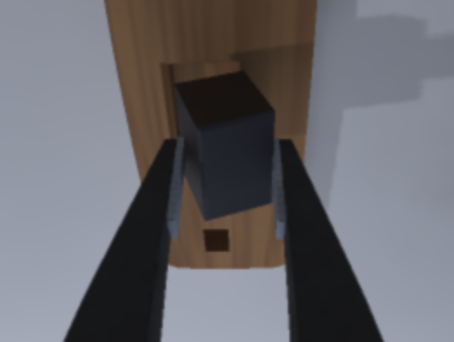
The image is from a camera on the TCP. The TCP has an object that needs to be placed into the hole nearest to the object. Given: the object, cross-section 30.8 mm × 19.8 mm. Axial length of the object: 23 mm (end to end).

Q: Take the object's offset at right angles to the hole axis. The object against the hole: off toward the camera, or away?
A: toward the camera
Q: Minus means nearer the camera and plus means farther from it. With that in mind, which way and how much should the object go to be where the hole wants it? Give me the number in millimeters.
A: +3.2 mm
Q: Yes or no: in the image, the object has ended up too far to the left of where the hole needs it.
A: No
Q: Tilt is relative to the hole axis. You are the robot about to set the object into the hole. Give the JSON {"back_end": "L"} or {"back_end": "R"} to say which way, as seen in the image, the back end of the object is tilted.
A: {"back_end": "R"}
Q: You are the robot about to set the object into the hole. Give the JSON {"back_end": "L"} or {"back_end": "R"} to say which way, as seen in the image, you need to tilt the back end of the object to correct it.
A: {"back_end": "L"}
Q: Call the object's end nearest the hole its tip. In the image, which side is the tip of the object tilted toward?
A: Left
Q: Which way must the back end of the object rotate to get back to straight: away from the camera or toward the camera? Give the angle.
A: Away from the camera, 8°
